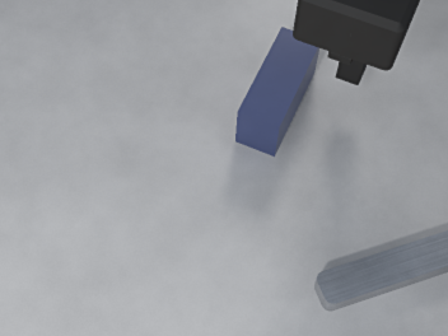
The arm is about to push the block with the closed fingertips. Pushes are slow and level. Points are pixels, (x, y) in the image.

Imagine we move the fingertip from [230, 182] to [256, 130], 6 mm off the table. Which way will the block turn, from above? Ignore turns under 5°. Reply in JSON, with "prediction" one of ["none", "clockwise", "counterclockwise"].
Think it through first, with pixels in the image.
In the image, it goes mostly up.
The center of mass is at [278, 91]. Projected to the push's height, it's at [276, 101].
The push's line passes through the center of mass.
Pushing up, through the center of mass, slides it with almost no turn.
Answer: {"prediction": "none"}
